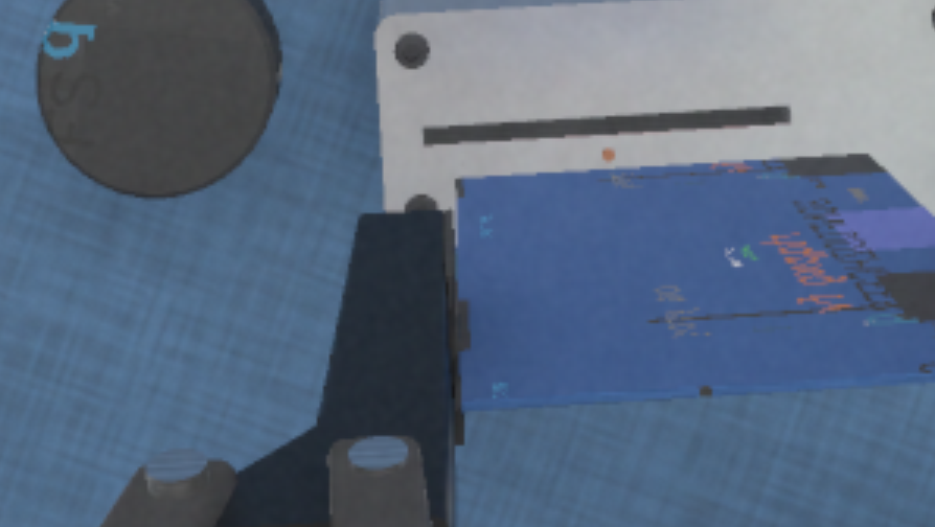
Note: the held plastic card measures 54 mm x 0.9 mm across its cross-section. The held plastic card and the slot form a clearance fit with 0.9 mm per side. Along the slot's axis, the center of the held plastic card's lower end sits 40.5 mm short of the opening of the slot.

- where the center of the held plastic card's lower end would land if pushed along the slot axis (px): (632, 100)
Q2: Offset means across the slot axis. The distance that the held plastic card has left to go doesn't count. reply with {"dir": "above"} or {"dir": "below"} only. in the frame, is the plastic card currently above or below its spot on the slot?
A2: {"dir": "above"}
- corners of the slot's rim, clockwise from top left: (422, 128), (789, 106), (790, 124), (423, 145)
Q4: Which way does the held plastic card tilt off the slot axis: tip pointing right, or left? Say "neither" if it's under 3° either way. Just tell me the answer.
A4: neither
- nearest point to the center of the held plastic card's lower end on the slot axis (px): (632, 198)
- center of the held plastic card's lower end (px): (662, 168)
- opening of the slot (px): (606, 126)
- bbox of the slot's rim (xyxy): [422, 106, 790, 145]
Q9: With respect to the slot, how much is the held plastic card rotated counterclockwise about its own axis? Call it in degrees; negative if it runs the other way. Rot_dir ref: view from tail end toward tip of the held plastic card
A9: 0
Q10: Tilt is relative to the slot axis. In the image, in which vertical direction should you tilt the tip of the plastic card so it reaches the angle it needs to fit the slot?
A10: Up
